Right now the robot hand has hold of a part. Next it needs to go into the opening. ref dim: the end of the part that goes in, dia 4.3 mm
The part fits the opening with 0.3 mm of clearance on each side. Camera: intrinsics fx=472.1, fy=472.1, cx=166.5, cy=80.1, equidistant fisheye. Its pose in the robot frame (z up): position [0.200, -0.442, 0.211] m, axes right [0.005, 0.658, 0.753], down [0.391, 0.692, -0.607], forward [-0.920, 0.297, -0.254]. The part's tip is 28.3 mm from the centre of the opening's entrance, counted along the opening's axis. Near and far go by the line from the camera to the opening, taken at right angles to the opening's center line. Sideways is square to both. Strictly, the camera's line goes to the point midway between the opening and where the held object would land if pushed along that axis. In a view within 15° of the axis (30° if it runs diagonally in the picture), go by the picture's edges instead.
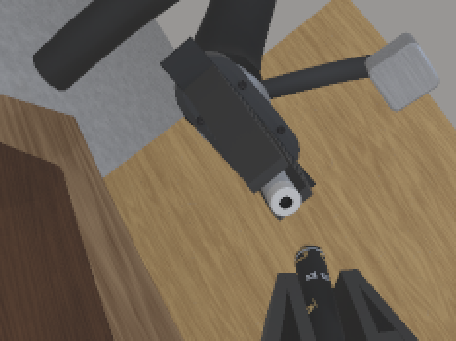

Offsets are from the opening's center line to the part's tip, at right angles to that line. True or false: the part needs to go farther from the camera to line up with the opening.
False

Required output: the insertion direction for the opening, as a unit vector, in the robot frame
[-0.97, 0.19, -0.16]

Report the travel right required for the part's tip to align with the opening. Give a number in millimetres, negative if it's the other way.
1.4

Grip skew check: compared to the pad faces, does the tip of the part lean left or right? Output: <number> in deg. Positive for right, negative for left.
10

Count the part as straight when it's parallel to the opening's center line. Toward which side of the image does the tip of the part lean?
Right

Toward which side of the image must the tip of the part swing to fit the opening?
Left

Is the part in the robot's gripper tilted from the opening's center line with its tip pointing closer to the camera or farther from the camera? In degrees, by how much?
6° farther

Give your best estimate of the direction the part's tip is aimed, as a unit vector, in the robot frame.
[-0.95, 0.31, -0.03]

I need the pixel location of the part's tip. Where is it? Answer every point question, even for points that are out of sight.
(307, 249)

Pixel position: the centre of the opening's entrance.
(286, 202)

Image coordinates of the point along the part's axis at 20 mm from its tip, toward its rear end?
(315, 287)

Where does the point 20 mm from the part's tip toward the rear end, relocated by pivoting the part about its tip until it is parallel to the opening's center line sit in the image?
(328, 286)

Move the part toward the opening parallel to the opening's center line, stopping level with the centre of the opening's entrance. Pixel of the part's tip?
(285, 209)
